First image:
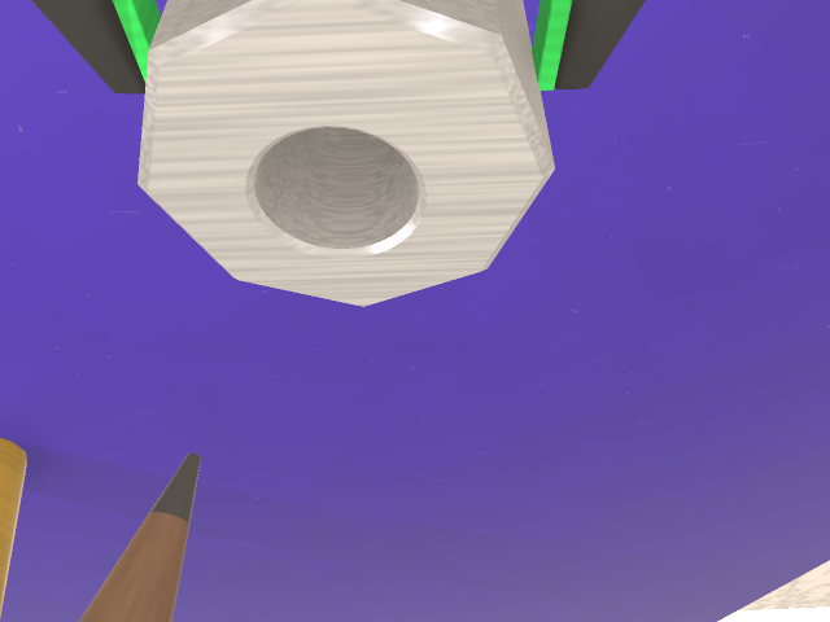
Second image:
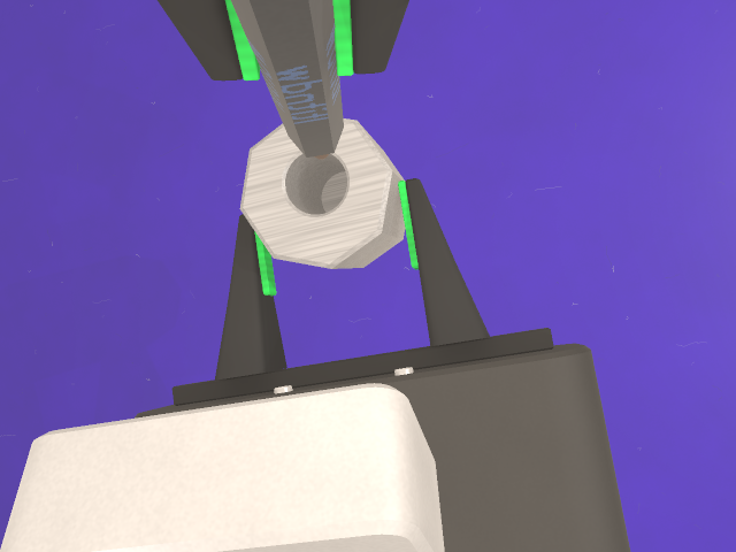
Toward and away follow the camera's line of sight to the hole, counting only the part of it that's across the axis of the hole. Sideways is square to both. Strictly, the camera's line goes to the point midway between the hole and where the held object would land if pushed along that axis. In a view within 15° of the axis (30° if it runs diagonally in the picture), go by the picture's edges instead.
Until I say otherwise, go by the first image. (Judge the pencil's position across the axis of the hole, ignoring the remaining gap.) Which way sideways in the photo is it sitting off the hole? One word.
left

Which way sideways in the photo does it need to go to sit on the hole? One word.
right

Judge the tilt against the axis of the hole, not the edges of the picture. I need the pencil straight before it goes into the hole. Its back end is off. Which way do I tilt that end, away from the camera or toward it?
Toward the camera.

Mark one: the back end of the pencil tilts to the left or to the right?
left
